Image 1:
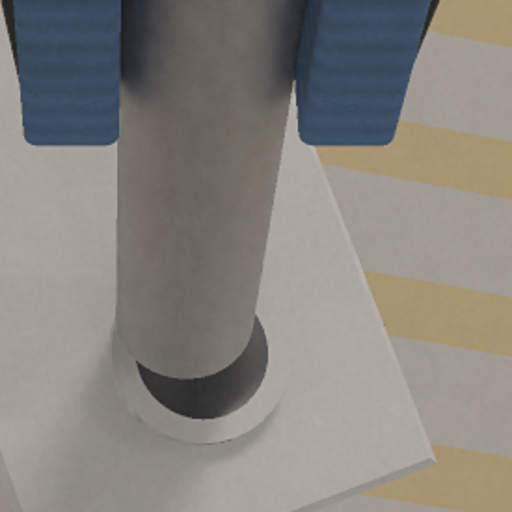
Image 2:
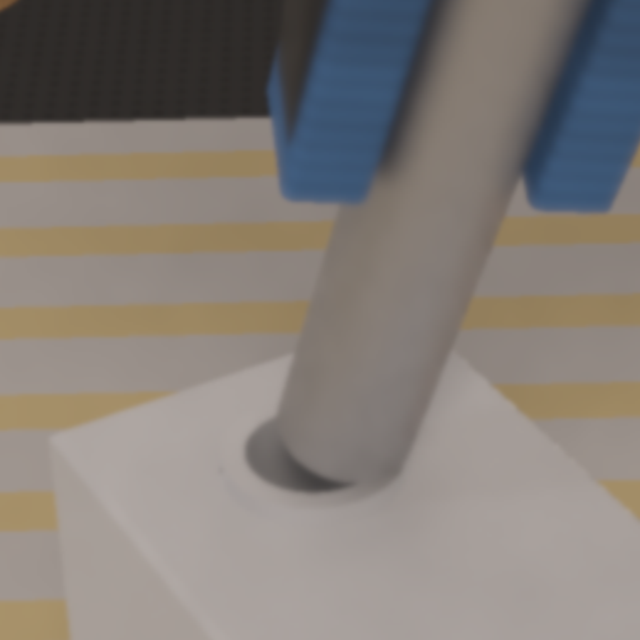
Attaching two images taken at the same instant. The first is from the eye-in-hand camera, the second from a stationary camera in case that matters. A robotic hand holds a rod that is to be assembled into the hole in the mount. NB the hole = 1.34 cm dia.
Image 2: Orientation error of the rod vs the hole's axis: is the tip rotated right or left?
left
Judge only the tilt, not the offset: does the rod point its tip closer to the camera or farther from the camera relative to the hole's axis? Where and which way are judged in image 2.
farther
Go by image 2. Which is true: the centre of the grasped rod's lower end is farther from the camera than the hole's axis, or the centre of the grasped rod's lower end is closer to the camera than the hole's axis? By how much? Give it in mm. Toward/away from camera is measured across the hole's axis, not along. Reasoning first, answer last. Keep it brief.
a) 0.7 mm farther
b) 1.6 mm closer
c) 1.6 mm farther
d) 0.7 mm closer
Image 2: tip at [342, 434], hole at [314, 449]
Image 1: tip at [183, 326], hole at [202, 351]
Let g be the gap along the axis, d the offset away from image 2's camera, and s the offset to the right in image 2
s ≈ 2.7 mm
In image 2 it looks 1.4 mm out along the axis: 0.8 g + 0.61 d = 1.4
In image 1 it looks -0.2 mm out along the axis: 0.25 g - 0.64 d - 0.72 s = -0.2
Solving: g = 2.9 mm, d = -1.6 mm
=> b
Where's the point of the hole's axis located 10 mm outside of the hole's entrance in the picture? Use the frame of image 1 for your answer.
[225, 336]
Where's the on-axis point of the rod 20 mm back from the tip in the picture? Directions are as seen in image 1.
[193, 213]
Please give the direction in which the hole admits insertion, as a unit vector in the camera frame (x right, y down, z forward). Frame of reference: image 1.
[-0.16, 0.16, 0.97]
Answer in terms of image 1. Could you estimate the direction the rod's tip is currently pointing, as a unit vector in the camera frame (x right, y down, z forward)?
[0.00, 0.48, 0.87]
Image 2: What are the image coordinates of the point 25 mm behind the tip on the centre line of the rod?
[400, 270]
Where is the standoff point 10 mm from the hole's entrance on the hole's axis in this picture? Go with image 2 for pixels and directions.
[312, 364]
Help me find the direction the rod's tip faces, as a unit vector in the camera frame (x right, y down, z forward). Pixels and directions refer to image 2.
[-0.16, 0.53, 0.83]
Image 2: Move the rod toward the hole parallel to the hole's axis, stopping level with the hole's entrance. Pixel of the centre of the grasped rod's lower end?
[342, 459]
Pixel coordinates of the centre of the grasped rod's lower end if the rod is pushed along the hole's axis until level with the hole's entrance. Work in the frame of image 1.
[177, 330]
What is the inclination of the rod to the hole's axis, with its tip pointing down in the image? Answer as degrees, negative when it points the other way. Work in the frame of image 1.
20
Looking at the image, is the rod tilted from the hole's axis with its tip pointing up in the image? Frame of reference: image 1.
no
